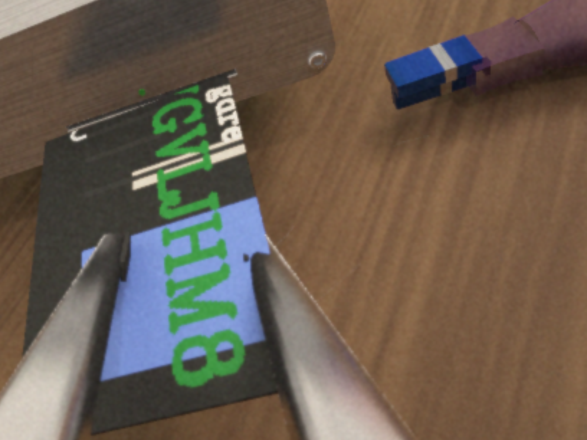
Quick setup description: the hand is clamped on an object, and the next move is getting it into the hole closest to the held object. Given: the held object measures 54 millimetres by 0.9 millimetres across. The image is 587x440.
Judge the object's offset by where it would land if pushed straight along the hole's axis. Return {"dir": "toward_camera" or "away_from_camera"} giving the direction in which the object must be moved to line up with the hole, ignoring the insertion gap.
{"dir": "away_from_camera"}
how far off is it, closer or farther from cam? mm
closer, 6.9 mm
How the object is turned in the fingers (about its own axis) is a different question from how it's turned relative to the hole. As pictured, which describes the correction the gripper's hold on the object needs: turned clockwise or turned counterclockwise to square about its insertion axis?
It needs to be turned clockwise.
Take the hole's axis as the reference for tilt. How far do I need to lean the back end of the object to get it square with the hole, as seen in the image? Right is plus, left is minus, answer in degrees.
-4.1°
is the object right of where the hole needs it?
no
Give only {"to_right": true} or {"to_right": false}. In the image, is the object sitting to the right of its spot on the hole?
{"to_right": false}
